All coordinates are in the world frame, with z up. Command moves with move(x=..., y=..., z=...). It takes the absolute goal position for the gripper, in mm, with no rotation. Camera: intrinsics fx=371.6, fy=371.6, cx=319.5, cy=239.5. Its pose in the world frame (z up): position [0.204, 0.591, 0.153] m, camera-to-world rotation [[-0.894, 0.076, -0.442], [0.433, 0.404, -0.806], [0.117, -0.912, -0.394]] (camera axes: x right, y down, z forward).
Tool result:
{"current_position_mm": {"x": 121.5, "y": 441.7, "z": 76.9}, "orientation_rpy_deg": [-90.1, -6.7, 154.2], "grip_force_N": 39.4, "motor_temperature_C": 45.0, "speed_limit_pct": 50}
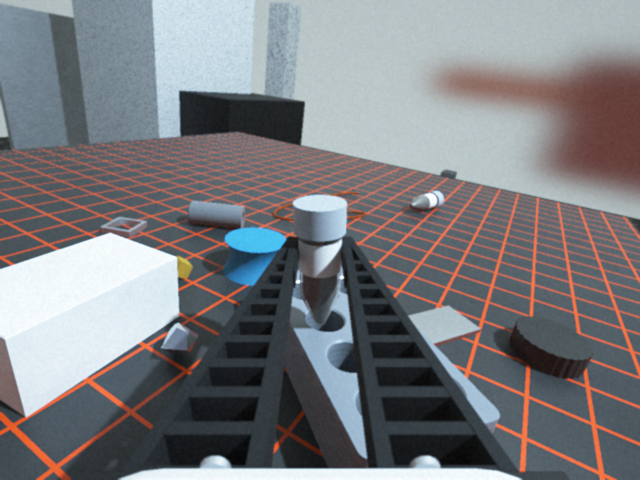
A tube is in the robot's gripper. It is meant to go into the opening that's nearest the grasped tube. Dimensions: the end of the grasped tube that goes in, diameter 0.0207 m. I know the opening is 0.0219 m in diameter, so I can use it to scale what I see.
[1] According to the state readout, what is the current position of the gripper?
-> {"x": 121.5, "y": 441.7, "z": 76.9}
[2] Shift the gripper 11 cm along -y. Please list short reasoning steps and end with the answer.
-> Now at {"x": 121.5, "y": 441.7, "z": 76.9}
Move by {"x": 0.0, "y": -110.0, "z": 0.0}
x: 121.5 + 0.0 = 121.5
y: 441.7 - 110.0 = 331.7
z: 76.9 + 0.0 = 76.9
Answer: move(x=121.5, y=331.7, z=76.9)
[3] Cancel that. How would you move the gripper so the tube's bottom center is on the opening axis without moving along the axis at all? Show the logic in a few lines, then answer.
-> Now at {"x": 121.5, "y": 441.7, "z": 76.9}
Move by {"x": -6.2, "y": -5.7, "z": 0.0}
x: 121.5 - 6.2 = 115.3
y: 441.7 - 5.7 = 436.0
z: 76.9 + 0.0 = 76.9
Answer: move(x=115.3, y=436.0, z=76.9)
